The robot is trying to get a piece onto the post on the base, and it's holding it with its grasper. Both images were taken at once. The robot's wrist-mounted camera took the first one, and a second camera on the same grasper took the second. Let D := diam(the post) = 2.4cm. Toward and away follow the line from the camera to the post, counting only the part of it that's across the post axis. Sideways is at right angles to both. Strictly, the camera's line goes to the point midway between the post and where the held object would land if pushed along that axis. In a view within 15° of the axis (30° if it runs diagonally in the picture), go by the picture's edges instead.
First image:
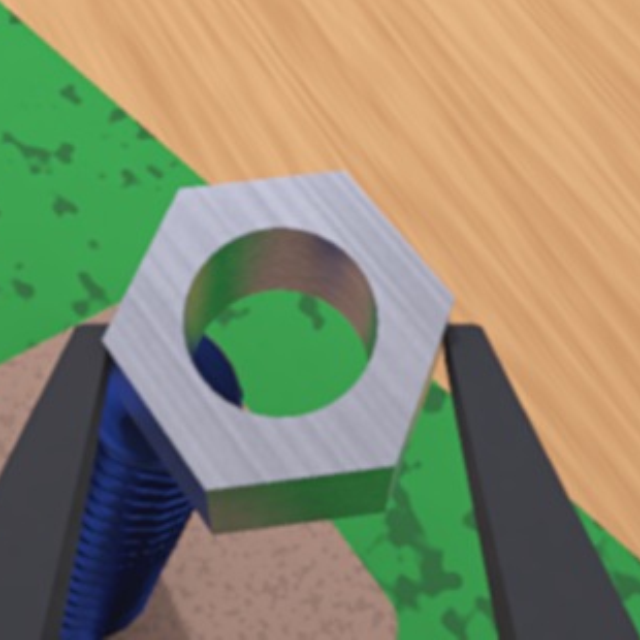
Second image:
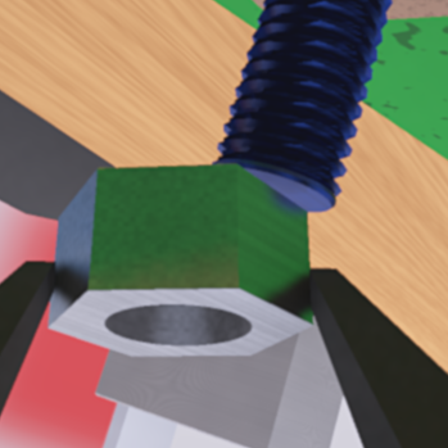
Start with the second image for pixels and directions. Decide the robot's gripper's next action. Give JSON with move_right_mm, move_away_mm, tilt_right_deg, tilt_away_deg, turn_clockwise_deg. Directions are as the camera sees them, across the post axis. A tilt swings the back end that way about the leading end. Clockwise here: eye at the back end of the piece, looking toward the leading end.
{"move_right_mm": 14.3, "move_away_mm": 0.9, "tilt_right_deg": -16, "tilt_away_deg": 12, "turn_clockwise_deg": 0}
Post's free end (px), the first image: (163, 387)
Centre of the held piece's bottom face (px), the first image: (280, 376)
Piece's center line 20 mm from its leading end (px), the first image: (280, 319)
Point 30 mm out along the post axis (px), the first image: (218, 263)
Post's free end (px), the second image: (271, 190)
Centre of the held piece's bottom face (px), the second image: (180, 213)
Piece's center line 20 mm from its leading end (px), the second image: (178, 324)
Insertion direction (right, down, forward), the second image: [0.30, -0.91, 0.27]
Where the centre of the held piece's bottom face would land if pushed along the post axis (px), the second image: (196, 165)
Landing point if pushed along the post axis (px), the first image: (262, 410)

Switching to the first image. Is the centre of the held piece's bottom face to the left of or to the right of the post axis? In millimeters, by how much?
Right, 13.7 mm

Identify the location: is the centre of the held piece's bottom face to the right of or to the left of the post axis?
Right
